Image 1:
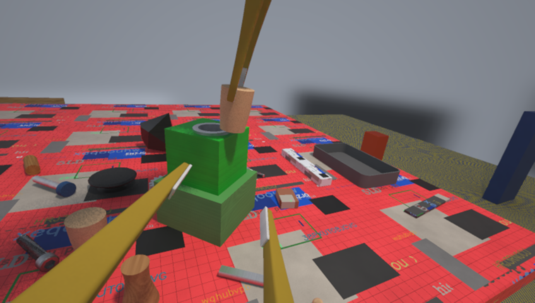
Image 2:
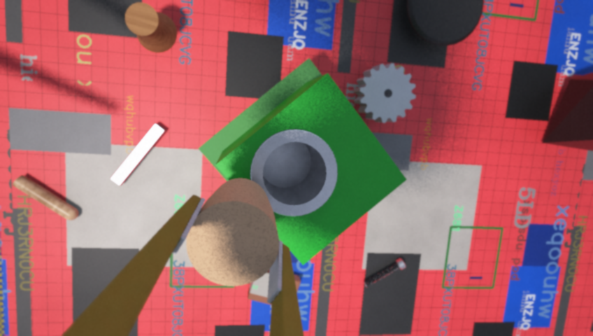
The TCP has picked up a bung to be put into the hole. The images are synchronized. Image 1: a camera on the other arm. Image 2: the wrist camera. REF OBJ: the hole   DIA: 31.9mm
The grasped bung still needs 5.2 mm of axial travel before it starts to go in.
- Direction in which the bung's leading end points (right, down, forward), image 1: [-0.18, 0.91, 0.37]
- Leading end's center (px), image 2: [240, 205]
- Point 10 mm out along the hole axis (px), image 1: [212, 118]
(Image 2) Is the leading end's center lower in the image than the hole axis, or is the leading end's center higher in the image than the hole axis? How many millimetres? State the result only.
Lower, 14 mm
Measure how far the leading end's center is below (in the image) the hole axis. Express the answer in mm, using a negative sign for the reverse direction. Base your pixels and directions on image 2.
14
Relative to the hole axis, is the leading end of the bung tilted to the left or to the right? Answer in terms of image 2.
Right
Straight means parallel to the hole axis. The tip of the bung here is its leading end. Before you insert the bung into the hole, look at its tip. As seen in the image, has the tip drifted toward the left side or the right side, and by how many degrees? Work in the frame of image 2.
The right side, 3 degrees
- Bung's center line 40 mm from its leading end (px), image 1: [237, 91]
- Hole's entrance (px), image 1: [212, 127]
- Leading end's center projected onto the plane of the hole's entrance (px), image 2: [240, 202]
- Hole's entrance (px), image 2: [294, 173]
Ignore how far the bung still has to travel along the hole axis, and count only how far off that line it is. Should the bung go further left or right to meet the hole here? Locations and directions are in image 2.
right
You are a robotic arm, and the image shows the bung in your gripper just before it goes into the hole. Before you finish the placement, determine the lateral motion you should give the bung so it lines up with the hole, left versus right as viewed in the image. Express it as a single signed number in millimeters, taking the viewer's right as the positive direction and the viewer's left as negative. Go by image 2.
+27 mm
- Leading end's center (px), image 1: [232, 129]
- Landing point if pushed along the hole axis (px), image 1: [232, 133]
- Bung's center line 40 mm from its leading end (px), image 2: [233, 240]
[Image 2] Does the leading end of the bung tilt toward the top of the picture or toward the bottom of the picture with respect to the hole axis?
Up
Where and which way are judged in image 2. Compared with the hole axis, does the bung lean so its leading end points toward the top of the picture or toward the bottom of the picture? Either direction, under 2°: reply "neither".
Up
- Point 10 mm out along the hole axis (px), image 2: [297, 177]
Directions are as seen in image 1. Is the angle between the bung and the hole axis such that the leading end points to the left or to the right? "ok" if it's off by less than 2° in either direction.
Left
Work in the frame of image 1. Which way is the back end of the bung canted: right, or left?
It's canted right.
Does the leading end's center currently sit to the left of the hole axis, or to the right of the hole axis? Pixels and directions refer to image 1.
Right
